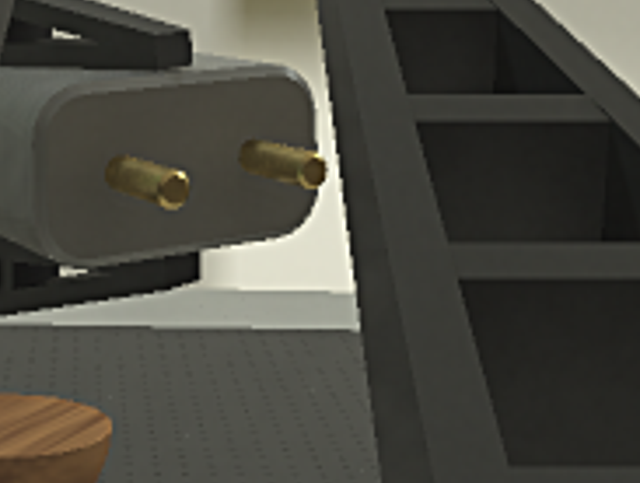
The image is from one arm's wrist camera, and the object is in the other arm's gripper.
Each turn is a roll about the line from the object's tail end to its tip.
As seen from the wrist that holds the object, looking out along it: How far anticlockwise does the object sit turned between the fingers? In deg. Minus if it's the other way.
0.0
